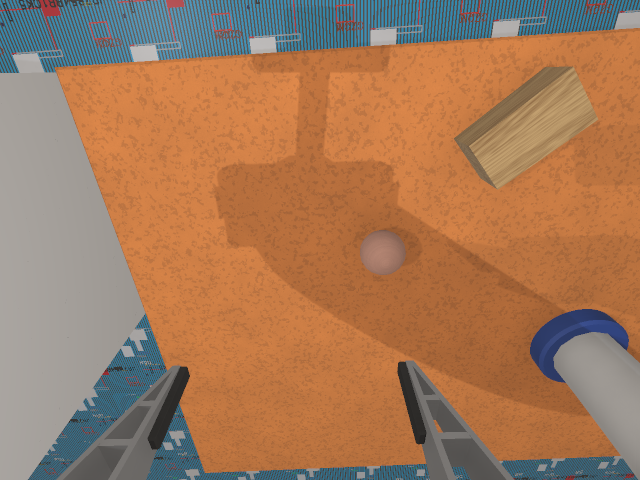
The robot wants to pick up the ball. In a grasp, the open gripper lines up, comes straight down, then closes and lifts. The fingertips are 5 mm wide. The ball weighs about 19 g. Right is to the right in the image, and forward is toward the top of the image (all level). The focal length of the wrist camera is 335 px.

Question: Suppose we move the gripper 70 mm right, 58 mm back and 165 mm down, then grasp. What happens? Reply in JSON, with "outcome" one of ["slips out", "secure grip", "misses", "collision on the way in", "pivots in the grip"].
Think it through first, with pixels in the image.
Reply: Open fingertips: (352, 261) and (431, 260)
Their height above the table: 36 mm
Way in: clear.
The fingers overlap it by 4 mm from their tips.
They meet a corner or a slope.
That's too steep for friction to hold.
Answer: {"outcome": "slips out"}

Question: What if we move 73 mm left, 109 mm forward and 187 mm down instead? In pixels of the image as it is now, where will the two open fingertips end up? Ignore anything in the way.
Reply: (146, 29) and (245, 27)

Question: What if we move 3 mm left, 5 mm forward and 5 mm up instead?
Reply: (171, 372) and (394, 367)
